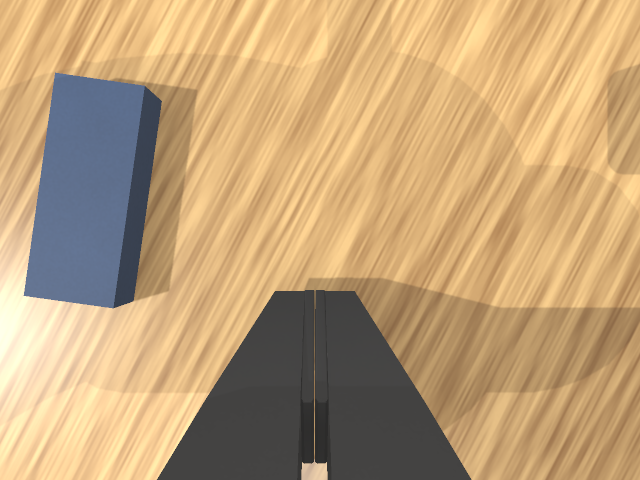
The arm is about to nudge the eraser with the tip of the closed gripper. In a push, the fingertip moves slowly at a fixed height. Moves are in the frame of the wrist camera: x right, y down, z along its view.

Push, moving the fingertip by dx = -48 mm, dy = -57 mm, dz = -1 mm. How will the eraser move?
It slides, and turns counterclockwise by about 25° (seen from above).
